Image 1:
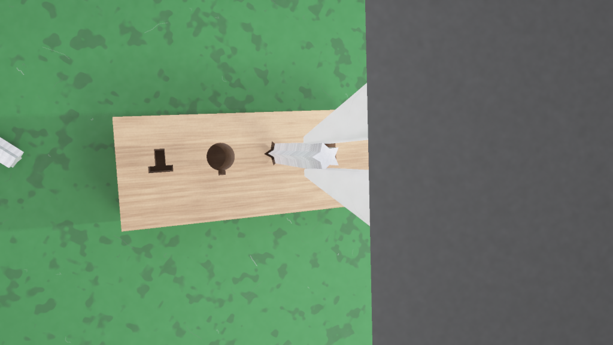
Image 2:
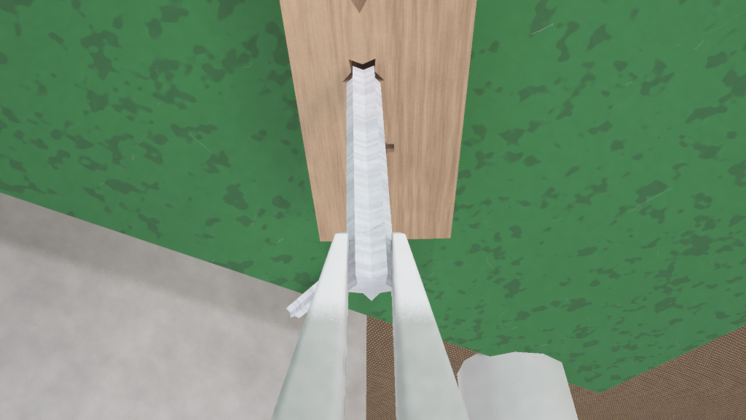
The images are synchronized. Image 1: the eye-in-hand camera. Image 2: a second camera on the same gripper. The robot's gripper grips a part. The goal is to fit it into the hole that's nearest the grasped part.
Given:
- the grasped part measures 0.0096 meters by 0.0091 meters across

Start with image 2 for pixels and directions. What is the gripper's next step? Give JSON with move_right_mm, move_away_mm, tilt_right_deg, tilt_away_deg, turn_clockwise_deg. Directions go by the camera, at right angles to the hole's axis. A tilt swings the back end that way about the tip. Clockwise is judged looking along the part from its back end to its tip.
{"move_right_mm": -0.1, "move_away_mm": 0.3, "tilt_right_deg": -2, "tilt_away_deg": -2, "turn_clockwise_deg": -2}
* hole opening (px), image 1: (276, 153)
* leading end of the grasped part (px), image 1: (278, 153)
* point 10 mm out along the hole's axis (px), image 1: (282, 152)
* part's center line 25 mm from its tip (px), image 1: (291, 154)
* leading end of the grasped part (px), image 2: (363, 78)
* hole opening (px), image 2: (363, 75)
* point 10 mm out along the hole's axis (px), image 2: (362, 95)
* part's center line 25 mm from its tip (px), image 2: (365, 136)
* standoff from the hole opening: 2.3 mm
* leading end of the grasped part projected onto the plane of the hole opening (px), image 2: (363, 74)
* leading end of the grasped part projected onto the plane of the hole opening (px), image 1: (277, 153)

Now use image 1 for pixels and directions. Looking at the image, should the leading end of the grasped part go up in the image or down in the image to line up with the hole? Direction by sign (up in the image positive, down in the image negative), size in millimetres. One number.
0.1
